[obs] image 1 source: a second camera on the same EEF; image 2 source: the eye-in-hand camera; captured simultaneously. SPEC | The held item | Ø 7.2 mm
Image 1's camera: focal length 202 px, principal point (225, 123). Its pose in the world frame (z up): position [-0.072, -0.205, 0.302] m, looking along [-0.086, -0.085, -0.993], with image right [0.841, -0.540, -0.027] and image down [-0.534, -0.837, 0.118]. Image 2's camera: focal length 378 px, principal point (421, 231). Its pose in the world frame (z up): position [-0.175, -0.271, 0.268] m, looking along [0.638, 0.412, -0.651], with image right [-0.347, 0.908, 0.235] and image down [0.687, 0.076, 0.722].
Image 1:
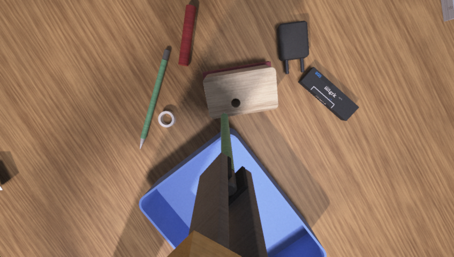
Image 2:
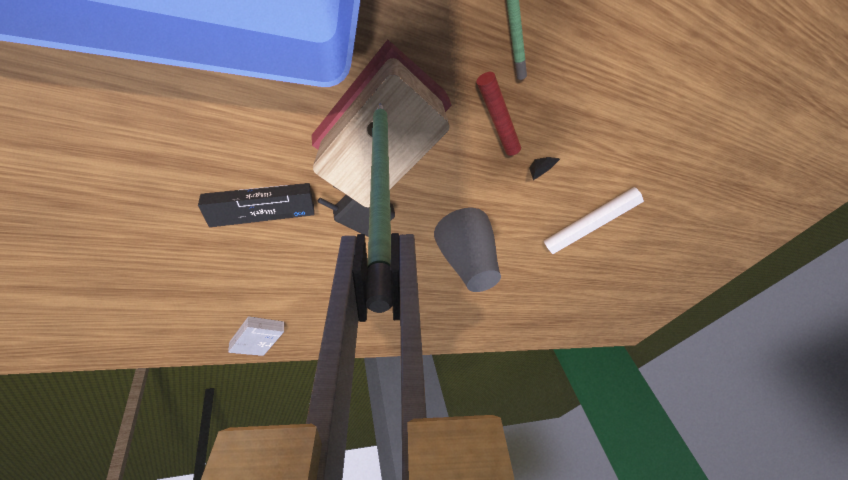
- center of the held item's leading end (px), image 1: (224, 112)
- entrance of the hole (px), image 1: (235, 103)
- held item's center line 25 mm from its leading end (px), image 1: (224, 119)
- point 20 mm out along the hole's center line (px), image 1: (236, 108)
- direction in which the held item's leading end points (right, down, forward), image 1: [-0.02, -0.31, 0.95]
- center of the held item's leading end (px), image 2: (380, 103)
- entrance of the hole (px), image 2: (375, 130)
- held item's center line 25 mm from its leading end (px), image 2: (380, 123)
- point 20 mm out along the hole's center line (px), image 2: (374, 145)
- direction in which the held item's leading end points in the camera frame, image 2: [-0.08, -0.65, 0.76]
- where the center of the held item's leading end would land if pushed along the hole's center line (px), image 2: (380, 102)
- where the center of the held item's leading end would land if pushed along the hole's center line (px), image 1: (224, 112)
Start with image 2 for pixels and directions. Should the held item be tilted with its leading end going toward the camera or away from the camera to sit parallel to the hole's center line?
away
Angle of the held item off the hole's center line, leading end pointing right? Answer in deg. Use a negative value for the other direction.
-1
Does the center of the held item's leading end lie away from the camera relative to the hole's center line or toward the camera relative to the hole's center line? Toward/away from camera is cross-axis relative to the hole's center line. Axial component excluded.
toward
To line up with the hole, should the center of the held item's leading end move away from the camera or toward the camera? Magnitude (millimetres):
away, 16.2 mm
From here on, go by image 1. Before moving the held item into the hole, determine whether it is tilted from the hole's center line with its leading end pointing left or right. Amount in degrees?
left, 1°
